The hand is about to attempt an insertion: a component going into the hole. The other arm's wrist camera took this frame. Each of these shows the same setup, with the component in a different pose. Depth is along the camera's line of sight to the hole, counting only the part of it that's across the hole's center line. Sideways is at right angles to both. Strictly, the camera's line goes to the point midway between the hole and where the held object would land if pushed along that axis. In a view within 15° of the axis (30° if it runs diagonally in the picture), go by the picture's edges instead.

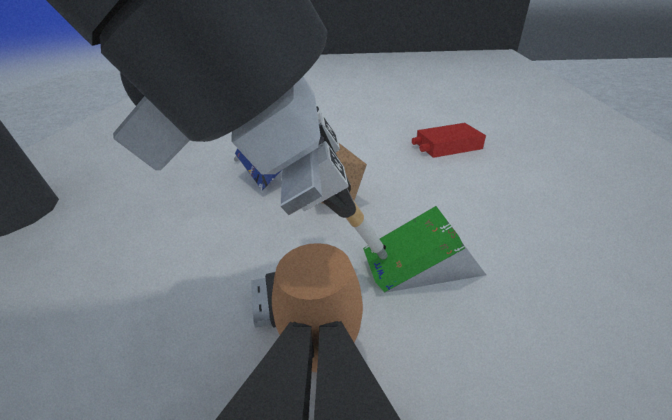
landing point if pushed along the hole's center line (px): (384, 257)

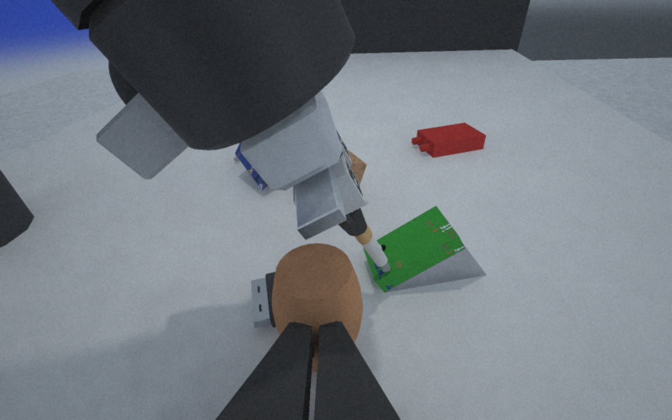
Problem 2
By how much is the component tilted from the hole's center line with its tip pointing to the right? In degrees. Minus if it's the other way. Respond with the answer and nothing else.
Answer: -4
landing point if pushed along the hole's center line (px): (387, 269)

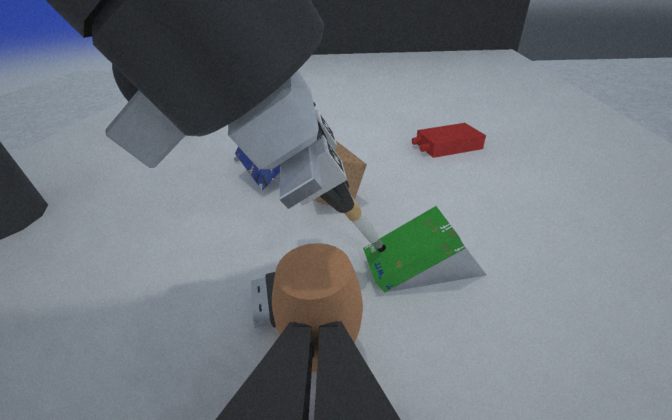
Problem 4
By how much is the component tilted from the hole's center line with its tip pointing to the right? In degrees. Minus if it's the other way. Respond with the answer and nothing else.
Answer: 0
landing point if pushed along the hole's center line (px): (381, 248)

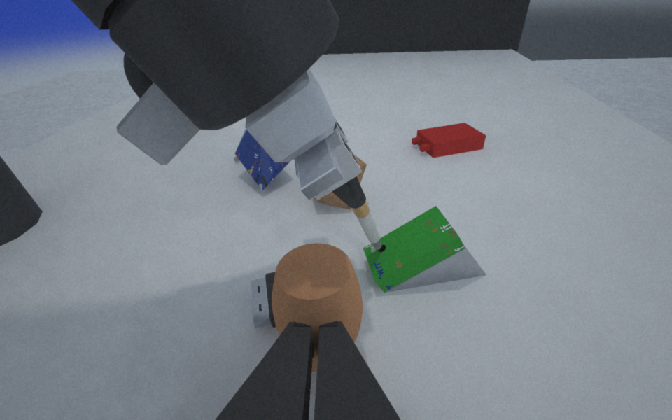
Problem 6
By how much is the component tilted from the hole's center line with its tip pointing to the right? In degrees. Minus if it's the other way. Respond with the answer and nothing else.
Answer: -10
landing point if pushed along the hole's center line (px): (380, 249)

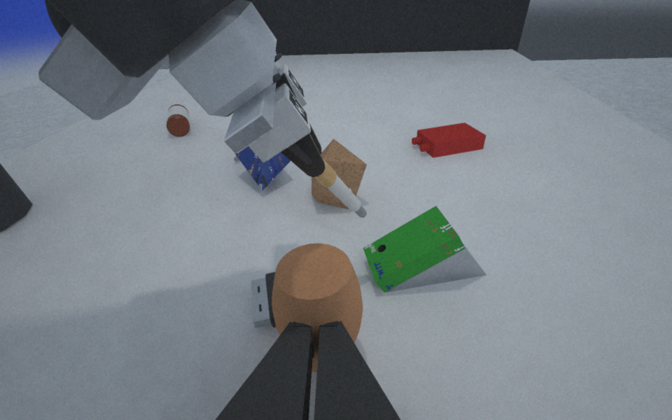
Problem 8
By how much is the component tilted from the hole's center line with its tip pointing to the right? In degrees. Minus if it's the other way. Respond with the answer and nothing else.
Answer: 5
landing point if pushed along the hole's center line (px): (386, 245)

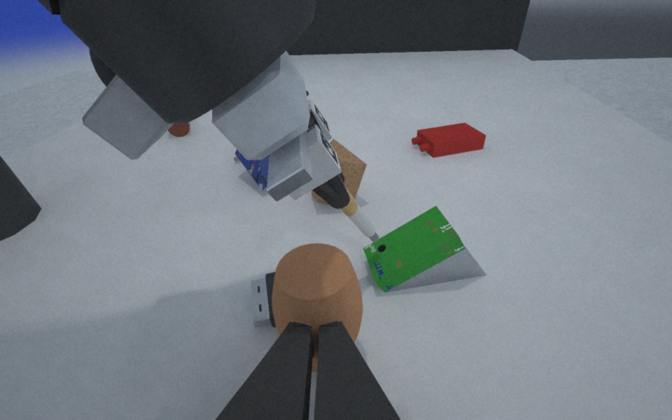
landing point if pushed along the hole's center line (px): (383, 249)

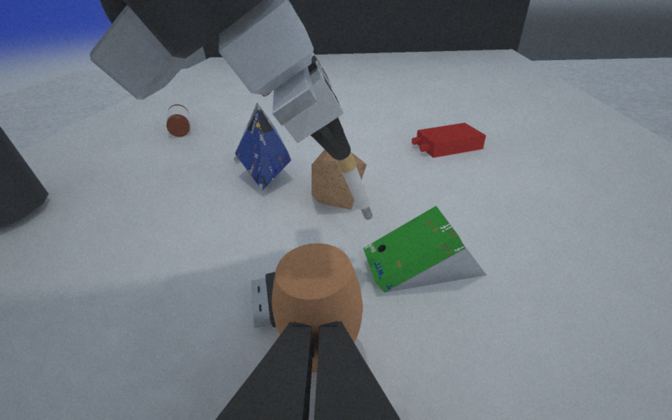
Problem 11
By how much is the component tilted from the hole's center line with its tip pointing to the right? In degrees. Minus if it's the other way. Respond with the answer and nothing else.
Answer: -13
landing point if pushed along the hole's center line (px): (389, 244)

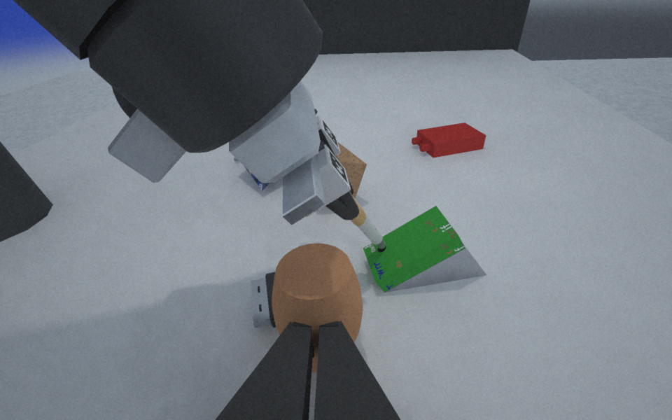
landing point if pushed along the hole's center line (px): (382, 246)
